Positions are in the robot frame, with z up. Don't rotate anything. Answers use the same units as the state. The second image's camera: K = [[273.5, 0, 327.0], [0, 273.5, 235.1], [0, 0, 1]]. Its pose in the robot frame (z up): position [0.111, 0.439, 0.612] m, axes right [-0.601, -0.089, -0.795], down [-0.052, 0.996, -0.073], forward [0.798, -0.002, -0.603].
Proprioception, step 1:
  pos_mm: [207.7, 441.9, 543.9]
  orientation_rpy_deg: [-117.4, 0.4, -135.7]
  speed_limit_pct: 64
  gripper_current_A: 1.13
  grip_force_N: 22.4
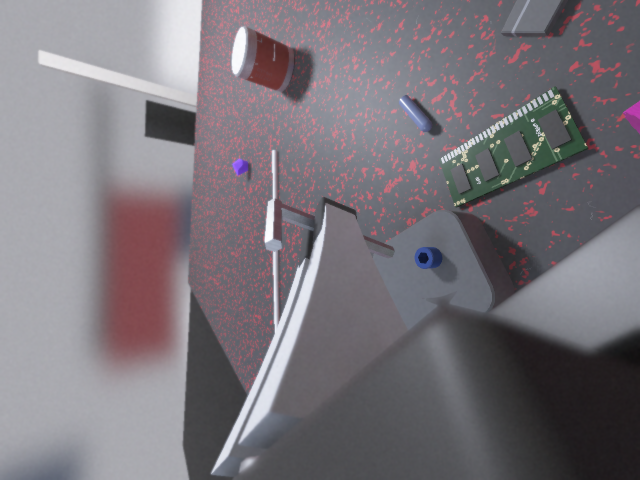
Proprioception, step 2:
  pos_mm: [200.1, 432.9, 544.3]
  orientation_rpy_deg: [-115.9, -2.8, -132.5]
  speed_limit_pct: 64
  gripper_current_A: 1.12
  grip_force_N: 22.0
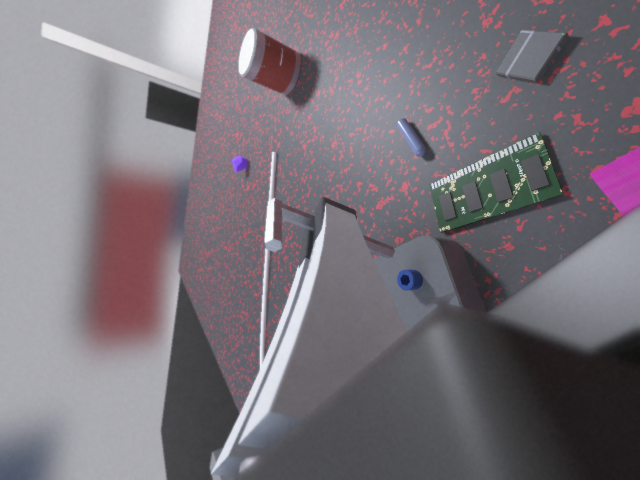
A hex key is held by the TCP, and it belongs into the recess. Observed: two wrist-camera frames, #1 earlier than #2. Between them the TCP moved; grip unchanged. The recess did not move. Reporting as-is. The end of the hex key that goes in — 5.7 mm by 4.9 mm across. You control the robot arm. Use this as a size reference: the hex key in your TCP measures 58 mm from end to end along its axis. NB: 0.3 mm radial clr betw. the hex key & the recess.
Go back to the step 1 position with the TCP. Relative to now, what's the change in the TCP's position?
[7.6, 9.0, -0.4]
